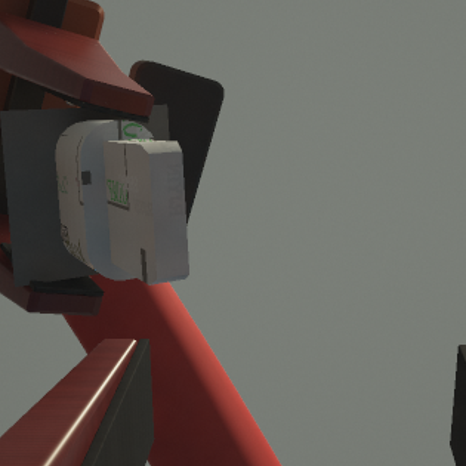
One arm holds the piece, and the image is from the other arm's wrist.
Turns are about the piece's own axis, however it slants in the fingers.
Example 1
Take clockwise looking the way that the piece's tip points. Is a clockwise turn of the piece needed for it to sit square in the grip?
No
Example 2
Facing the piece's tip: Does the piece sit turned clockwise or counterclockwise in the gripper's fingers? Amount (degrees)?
Counterclockwise, 16.2 degrees
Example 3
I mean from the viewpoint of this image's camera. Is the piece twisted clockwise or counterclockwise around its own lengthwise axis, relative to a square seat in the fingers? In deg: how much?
Counterclockwise, 16.2 degrees
